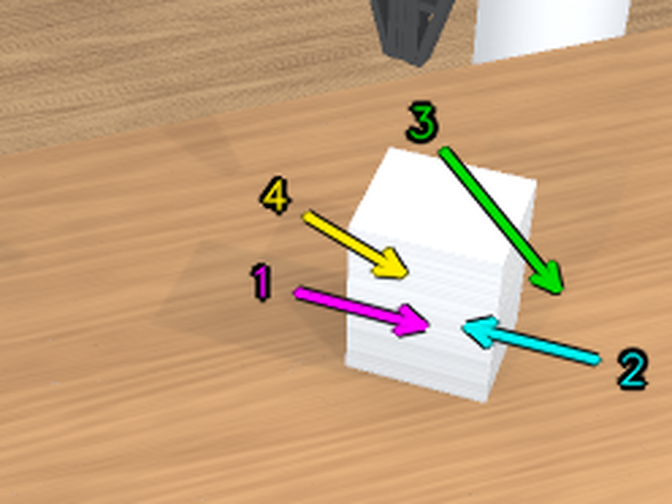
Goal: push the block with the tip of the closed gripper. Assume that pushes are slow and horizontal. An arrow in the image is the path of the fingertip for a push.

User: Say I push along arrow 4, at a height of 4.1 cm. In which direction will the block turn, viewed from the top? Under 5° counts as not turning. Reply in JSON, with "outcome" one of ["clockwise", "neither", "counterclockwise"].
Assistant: {"outcome": "counterclockwise"}
